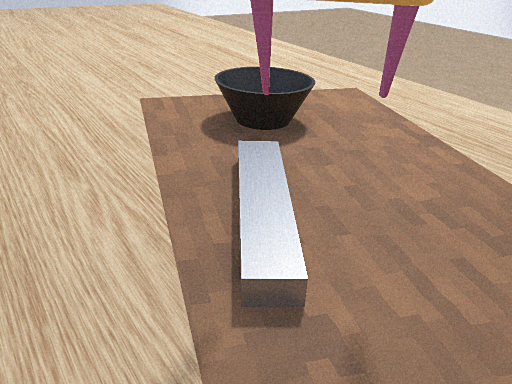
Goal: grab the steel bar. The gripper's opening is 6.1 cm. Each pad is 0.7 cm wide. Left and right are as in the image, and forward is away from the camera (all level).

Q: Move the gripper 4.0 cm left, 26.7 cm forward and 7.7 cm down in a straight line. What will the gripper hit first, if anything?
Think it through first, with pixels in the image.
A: Path of the gripper's tip: [324, 94] to [251, 89]
Height above the table: 9.9 cm to 2.2 cm
After 19.7 cm, a finger hits the bowl at [295, 91].
Answer: The bowl
